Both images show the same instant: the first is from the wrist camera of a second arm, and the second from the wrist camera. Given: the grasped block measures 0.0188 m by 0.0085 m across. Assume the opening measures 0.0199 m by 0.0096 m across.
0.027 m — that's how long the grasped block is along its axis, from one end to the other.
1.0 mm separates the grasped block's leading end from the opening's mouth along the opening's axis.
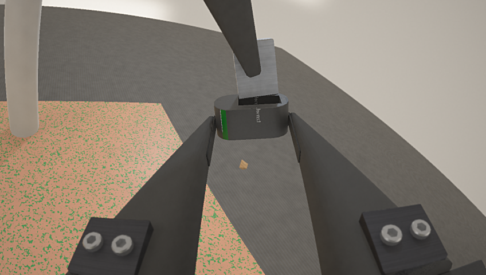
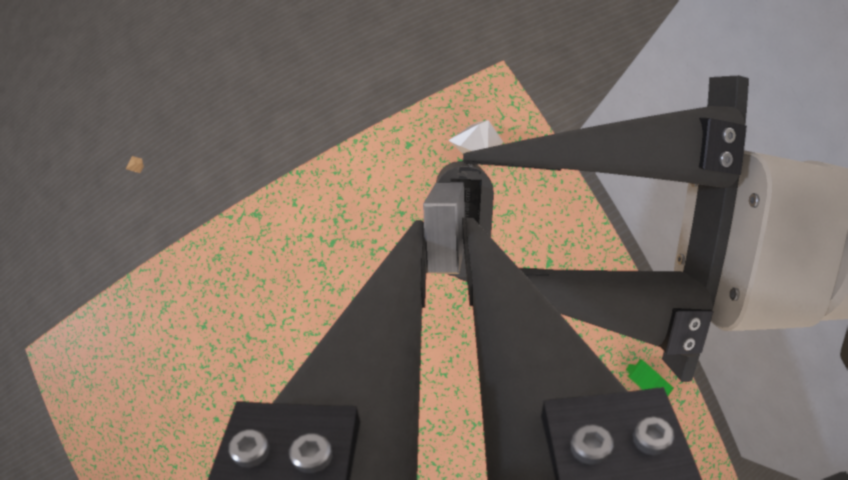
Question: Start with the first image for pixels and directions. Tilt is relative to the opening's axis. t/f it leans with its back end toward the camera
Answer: false
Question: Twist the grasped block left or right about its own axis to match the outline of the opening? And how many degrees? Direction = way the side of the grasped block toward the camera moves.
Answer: left, 5 deg
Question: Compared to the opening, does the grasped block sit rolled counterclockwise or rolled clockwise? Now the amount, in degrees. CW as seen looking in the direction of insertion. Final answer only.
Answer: counterclockwise, 5 deg
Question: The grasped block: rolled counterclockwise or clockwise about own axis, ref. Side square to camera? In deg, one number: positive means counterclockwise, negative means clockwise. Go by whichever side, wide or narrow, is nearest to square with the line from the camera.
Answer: 6
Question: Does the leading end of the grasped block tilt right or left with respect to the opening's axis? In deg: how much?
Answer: right, 4 deg
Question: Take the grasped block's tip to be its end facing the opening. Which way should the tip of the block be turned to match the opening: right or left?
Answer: Left
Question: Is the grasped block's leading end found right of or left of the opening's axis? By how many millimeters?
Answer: left, 0.7 mm
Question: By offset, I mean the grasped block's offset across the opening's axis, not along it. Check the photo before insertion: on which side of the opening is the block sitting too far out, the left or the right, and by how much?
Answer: The left, 0.7 mm
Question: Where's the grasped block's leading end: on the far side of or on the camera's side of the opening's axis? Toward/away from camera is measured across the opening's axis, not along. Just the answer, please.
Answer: far side
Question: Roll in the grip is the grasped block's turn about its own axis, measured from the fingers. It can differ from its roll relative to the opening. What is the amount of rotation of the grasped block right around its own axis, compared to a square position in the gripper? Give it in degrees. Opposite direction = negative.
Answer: 0
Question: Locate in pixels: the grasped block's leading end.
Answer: (257, 94)
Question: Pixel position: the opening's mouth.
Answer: (259, 100)
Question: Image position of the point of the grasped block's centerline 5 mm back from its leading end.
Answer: (256, 84)
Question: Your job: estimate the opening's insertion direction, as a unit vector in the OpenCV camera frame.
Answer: [0.06, 0.85, 0.52]
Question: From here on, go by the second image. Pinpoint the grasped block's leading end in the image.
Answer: (450, 212)
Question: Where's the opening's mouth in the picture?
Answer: (464, 210)
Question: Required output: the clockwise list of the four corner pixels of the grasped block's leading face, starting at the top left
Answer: (437, 184), (461, 183), (463, 239), (440, 239)
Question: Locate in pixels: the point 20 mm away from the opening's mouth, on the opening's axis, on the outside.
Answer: (468, 226)
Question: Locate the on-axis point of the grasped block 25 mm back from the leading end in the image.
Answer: (441, 238)
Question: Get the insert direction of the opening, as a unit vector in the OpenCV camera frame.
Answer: [0.03, -0.26, 0.96]
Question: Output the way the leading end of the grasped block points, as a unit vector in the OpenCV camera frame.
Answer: [0.14, -0.32, 0.94]
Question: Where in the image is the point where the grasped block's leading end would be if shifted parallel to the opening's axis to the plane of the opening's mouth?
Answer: (450, 211)
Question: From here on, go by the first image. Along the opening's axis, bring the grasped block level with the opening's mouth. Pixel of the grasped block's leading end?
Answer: (258, 96)
